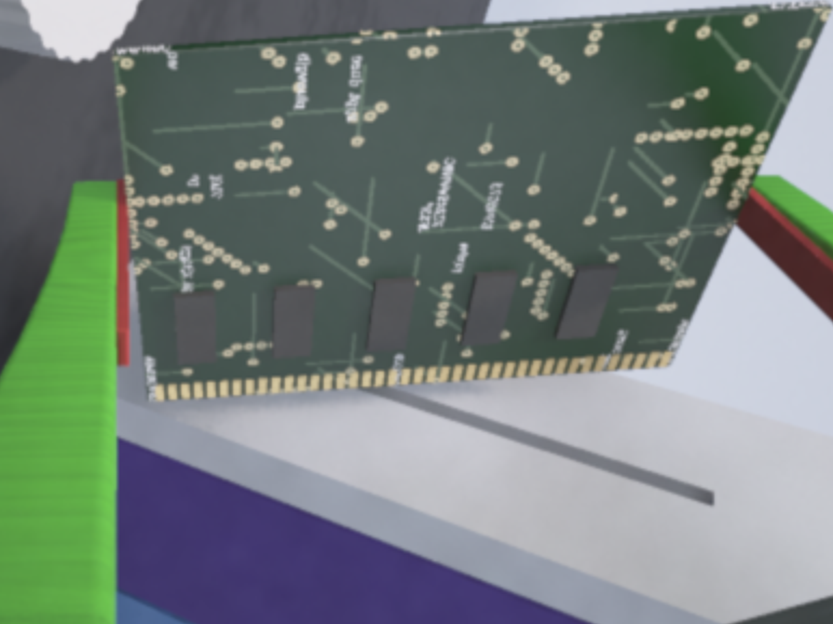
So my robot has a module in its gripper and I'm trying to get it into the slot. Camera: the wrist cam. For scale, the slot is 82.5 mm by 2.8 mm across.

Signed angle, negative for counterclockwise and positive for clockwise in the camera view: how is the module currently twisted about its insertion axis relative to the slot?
-30°
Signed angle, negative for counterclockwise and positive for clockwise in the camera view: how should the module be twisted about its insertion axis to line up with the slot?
30°
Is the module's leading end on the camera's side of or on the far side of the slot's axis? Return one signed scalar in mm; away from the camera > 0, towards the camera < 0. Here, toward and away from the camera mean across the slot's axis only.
-7.1
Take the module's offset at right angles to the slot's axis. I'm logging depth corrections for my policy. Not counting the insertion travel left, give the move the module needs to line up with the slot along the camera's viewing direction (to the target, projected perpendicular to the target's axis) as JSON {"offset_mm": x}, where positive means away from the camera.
{"offset_mm": 7.1}
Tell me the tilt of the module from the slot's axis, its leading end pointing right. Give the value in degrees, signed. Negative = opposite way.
-2
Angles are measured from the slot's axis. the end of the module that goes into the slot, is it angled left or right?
left
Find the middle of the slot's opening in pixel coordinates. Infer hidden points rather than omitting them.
[440, 409]
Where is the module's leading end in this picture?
[406, 381]
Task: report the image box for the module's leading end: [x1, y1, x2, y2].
[159, 360, 657, 401]
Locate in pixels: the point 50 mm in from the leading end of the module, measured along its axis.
[452, 125]
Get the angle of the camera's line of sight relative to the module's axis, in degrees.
39°
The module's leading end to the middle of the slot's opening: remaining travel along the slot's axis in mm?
14.8 mm
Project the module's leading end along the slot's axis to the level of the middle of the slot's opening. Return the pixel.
[400, 437]
